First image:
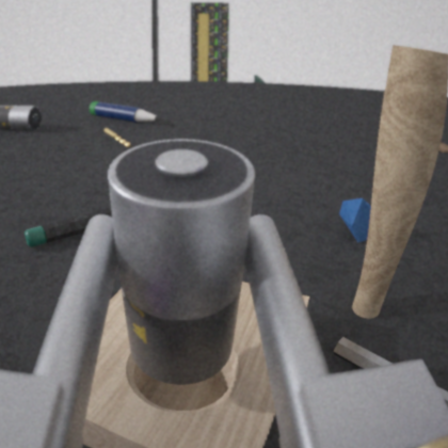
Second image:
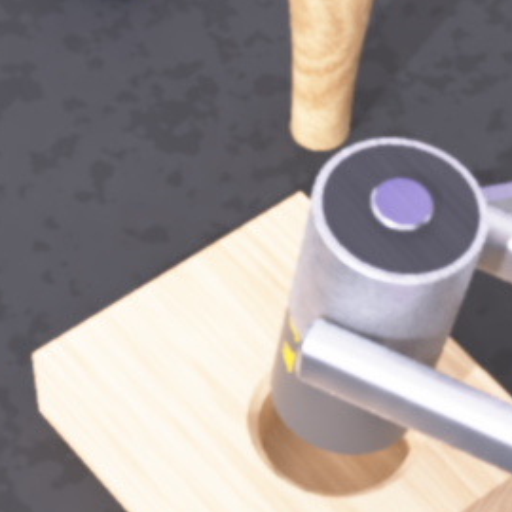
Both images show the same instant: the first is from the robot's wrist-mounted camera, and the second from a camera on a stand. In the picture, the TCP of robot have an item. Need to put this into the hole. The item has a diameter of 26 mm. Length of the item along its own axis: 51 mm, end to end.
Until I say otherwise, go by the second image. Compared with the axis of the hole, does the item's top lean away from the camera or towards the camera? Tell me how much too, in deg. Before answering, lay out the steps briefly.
If it were straight, the item would be seen about 35° from end-on
It's seen about 33° from end-on
Its top leans 35 - 33 = 2° towards the camera, so its lower end points away from the camera
Answer: Towards, 2°
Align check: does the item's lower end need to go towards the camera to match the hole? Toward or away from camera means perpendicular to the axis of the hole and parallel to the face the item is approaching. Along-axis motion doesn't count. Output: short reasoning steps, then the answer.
The second image: lower end at (345, 389), hole at (336, 420)
The first image: lower end at (181, 343), hole at (183, 366)
Let g be the gap along the axis, d the offset away from the second image's camera, and s the offset to the right in the second image
s ≈ 0.9 mm
In the second image it looks 5.4 mm out along the axis: 0.56 g + 0.83 d = 5.4
In the first image it looks -0.6 mm across the axis (right is positive): 0.94 d + 0.35 s = -0.6
Solving: g = 11.1 mm, d = -1.0 mm
Answer: No
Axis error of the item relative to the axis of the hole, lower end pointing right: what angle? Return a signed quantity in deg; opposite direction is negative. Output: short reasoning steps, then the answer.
Lower end at (345, 389)
50 mm back along its center line: (401, 207)
If it were straight, that would be at (369, 193)
The difference has a component of 33.1 px right
At about 6.91 px/mm, that's 33.1 / 6.91 = 4.8 mm
Its top leans asin(4.8 / 50) = 6° that way, so its lower end points left
Answer: -6
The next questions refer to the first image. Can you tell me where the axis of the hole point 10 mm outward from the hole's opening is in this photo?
(183, 342)
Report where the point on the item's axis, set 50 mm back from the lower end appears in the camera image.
(181, 166)
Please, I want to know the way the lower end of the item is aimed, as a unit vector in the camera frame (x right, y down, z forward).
[0.00, 0.89, 0.46]
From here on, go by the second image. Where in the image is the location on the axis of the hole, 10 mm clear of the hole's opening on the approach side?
(340, 387)
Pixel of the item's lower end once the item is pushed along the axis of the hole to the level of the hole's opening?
(341, 425)
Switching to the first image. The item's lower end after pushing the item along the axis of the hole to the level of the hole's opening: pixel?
(181, 369)
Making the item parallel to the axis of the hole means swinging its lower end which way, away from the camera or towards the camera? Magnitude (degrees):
Towards, 6°
